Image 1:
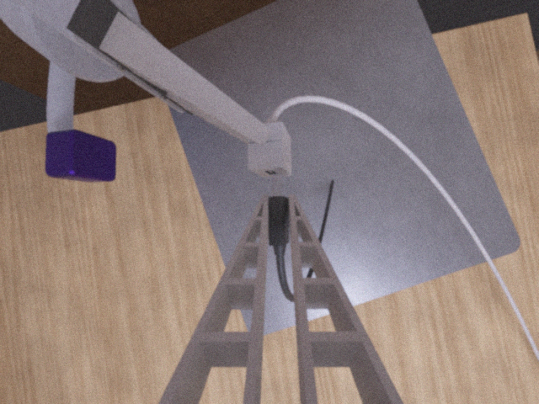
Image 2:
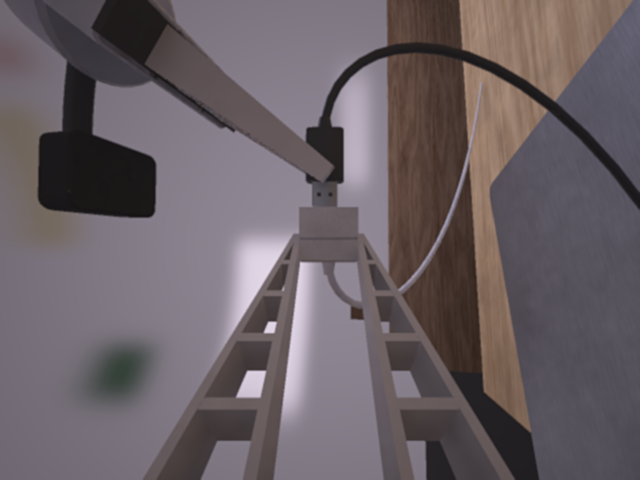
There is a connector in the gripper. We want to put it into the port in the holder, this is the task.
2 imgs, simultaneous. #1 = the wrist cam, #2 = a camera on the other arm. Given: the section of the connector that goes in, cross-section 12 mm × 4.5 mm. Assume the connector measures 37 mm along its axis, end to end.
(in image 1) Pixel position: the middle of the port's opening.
(271, 172)
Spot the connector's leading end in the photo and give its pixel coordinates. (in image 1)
(278, 175)
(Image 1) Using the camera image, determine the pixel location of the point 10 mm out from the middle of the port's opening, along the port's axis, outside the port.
(271, 190)
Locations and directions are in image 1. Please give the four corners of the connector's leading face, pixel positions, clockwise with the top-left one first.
(272, 173), (280, 173), (284, 176), (277, 177)
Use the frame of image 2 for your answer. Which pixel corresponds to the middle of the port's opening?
(328, 209)
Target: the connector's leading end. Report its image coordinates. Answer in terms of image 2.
(324, 207)
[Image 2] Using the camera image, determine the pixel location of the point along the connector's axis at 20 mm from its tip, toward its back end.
(324, 165)
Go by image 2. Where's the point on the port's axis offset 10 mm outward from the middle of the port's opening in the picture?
(328, 188)
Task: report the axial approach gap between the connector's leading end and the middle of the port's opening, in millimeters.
2
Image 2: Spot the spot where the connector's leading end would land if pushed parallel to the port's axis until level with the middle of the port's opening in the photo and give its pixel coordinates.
(324, 211)
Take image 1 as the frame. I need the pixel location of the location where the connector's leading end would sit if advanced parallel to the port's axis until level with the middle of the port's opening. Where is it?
(278, 171)
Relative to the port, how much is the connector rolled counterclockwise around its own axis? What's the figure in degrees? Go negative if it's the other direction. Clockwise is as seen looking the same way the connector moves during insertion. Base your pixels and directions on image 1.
-1
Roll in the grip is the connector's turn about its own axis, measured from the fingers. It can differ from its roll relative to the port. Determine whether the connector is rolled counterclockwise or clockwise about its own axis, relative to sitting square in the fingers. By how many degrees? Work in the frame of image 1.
12° counterclockwise
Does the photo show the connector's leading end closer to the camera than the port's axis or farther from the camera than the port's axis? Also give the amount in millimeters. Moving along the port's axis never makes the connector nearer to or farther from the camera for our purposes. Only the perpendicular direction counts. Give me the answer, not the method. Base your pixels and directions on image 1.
3 mm closer
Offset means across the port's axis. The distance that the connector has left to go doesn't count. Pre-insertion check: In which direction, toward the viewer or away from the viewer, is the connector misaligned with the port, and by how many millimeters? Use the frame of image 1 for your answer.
Toward the viewer, 3 mm
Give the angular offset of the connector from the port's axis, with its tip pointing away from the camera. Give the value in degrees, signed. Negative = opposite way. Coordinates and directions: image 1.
0
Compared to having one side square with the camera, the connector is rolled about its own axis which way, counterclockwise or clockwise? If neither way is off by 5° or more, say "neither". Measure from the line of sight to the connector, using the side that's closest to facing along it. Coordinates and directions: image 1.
Counterclockwise
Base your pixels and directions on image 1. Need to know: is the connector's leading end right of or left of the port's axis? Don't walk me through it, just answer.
Right
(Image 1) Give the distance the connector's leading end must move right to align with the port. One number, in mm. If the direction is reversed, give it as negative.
-4
